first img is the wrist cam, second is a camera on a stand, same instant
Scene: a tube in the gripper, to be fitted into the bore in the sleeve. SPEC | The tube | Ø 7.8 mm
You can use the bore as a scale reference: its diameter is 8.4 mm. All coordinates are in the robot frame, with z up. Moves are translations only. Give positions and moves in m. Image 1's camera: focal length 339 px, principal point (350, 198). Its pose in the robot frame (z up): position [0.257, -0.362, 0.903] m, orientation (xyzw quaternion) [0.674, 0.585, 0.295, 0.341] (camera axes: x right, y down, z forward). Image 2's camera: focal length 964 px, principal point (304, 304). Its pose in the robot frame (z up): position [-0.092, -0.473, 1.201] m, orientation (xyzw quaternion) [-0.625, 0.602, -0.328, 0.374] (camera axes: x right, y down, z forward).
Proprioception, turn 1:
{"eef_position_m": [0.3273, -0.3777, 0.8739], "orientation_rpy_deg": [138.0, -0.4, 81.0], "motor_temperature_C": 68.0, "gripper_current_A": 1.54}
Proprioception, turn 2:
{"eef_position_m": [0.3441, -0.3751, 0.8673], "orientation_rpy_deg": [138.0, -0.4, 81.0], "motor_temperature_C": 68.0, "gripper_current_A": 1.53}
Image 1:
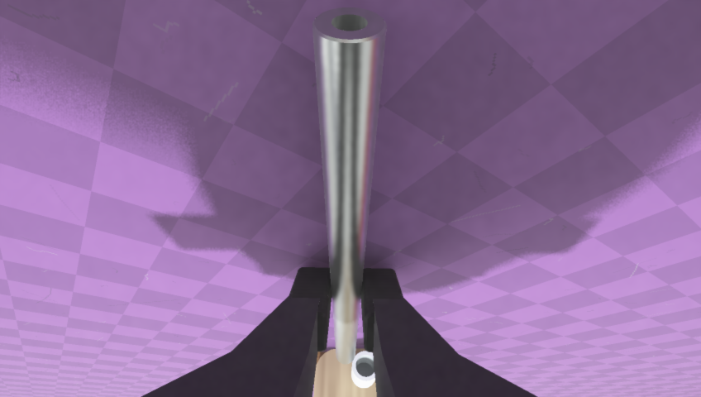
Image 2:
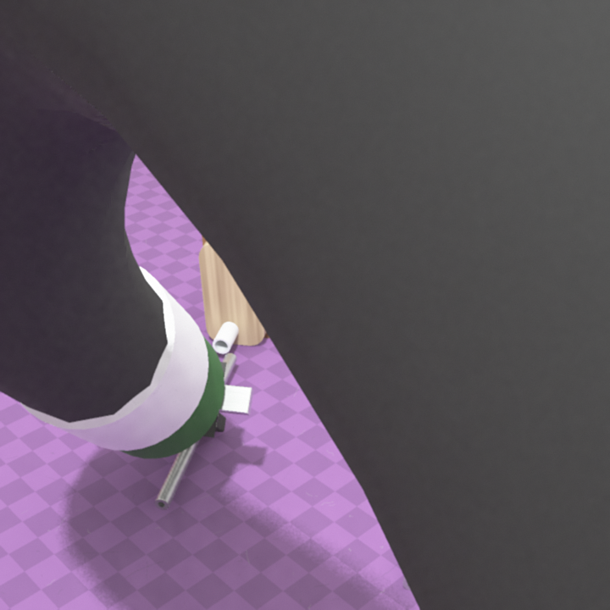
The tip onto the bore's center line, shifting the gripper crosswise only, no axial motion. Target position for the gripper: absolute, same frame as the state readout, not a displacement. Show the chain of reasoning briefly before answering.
Now at [0.3441, -0.3751, 0.8673]
Move by [0.0013, 0.0084, 0.0028]
x: 0.3441 + 0.0013 = 0.3454
y: -0.3751 + 0.0084 = -0.3667
z: 0.8673 + 0.0028 = 0.8701
=> [0.3454, -0.3667, 0.8701]
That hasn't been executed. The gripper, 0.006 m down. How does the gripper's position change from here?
[0.0000, 0.0000, -0.0060]
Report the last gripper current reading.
1.53 A
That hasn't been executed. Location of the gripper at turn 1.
[0.3273, -0.3777, 0.8739]
